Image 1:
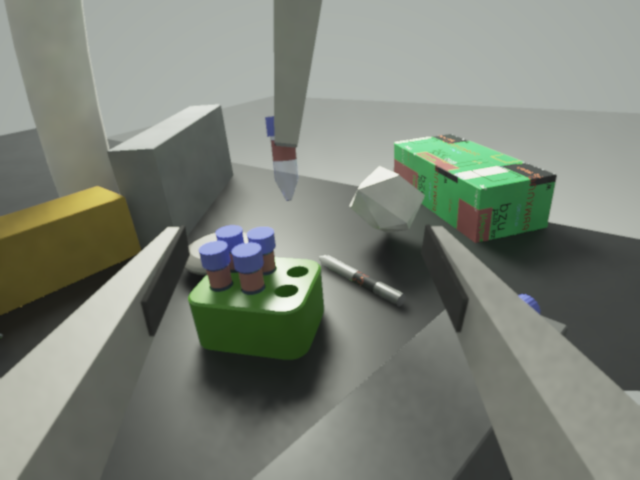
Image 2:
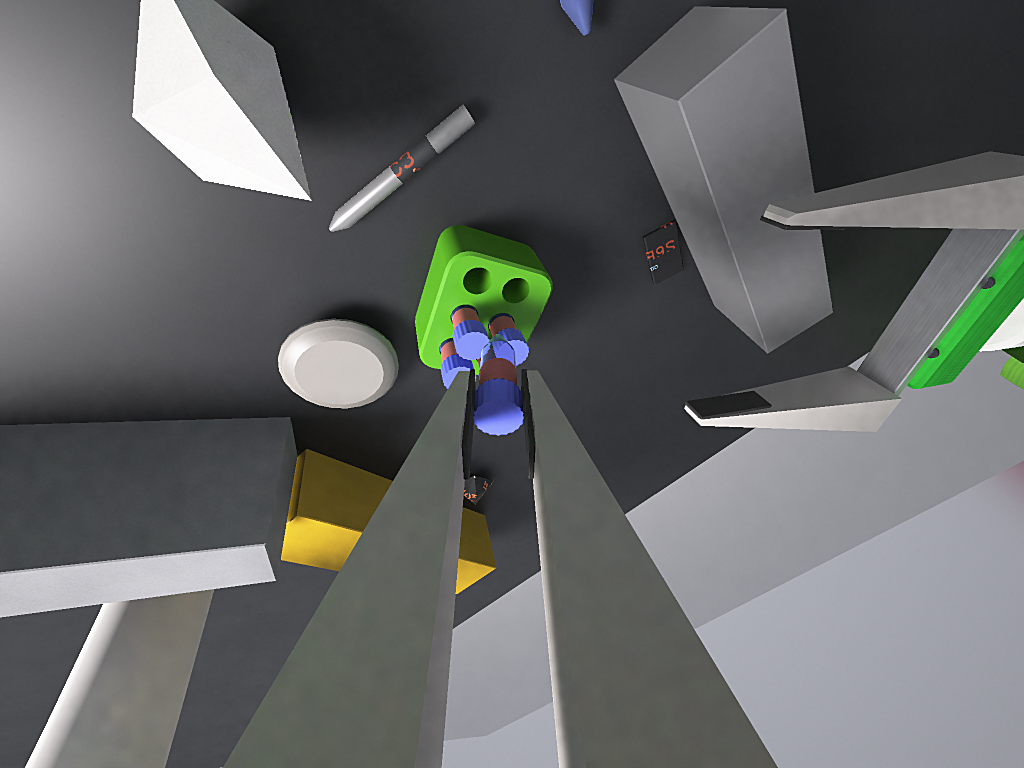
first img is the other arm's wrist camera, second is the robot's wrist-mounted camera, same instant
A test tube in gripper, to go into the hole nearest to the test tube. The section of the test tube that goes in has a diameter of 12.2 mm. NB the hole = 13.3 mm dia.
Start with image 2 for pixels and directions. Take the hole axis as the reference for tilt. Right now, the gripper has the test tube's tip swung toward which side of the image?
Right

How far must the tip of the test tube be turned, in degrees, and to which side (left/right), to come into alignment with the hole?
11 degrees, left

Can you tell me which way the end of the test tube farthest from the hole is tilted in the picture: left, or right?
Left

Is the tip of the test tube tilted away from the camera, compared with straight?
Yes
